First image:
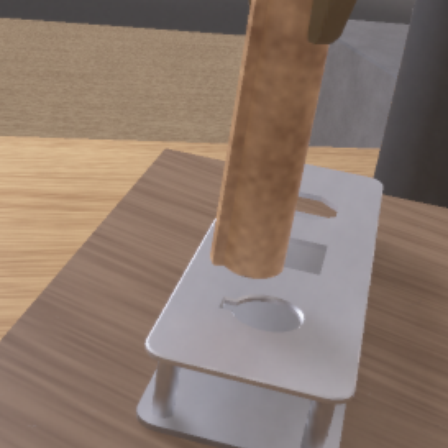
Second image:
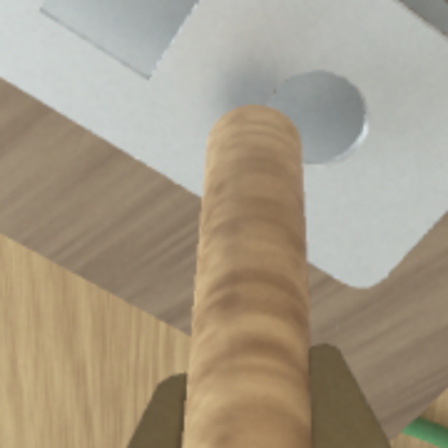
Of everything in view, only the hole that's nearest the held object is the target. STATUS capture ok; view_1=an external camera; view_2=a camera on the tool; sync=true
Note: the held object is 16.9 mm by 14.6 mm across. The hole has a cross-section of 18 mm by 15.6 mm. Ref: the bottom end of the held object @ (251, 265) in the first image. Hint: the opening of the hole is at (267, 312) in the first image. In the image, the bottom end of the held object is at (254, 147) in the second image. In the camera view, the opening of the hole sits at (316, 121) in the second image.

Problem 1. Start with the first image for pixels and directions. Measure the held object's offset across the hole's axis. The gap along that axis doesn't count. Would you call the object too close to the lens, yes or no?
No
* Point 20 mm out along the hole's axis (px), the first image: (283, 232)
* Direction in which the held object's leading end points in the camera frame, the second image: [0.01, -0.68, 0.73]
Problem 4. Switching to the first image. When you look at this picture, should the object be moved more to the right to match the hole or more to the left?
right
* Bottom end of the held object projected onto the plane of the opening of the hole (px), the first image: (246, 291)
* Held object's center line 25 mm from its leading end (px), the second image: (252, 236)
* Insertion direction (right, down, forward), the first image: [-0.14, 0.88, 0.45]
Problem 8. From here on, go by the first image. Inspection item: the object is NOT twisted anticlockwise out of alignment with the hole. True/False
False
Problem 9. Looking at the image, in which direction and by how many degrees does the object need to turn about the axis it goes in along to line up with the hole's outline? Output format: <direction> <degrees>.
clockwise 21
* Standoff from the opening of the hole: 7.0 mm
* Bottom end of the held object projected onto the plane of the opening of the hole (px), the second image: (254, 125)
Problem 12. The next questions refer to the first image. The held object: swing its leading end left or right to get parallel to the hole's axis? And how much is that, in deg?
0 degrees
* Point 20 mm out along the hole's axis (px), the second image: (320, 186)
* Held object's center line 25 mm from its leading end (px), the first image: (270, 163)
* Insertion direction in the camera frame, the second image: [0.01, -0.68, 0.73]
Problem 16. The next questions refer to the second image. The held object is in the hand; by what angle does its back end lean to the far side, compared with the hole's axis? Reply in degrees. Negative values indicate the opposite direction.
0
